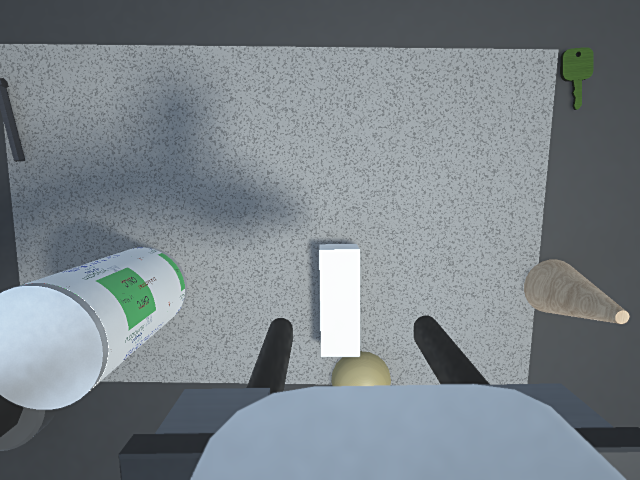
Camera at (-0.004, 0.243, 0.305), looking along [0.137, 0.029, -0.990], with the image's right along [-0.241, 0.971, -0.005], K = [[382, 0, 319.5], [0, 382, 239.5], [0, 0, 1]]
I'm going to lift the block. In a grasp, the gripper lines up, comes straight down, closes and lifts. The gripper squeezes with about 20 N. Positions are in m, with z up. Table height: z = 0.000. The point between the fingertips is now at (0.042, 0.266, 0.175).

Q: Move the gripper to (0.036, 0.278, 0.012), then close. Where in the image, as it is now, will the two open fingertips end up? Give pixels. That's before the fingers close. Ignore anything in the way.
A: (325, 247) and (379, 246)

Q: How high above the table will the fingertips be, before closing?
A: 0.012 m

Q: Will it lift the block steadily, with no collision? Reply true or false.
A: false

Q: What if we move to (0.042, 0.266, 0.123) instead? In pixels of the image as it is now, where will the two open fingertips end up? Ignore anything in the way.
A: (301, 291) and (387, 290)

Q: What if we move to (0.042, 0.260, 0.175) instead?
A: (277, 328) and (396, 326)
